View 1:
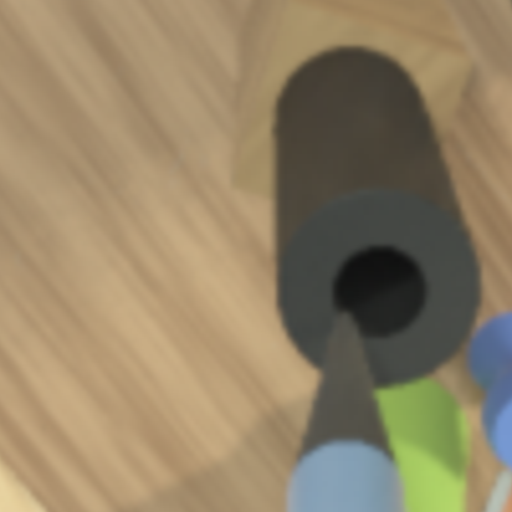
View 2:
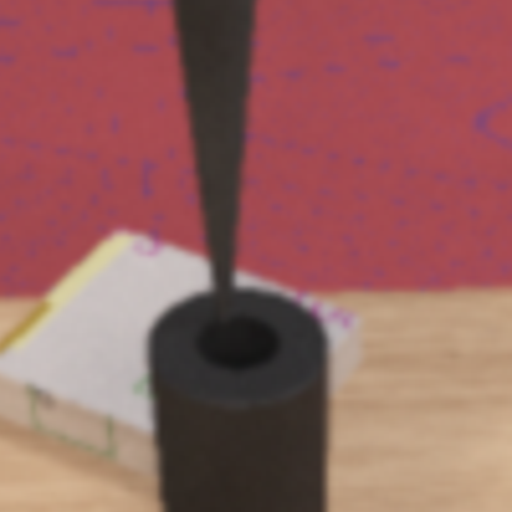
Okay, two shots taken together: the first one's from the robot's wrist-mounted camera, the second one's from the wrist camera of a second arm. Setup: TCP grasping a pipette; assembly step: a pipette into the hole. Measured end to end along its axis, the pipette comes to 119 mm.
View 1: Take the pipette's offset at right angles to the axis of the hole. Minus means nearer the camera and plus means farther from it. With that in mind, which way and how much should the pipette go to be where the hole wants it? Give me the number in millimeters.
-2.9 mm
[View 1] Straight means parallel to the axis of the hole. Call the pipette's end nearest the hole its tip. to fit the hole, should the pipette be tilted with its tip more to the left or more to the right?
left
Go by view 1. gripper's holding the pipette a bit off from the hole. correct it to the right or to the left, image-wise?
to the right
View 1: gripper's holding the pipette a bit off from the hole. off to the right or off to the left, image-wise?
to the left
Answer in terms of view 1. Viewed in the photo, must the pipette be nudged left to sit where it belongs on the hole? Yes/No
No
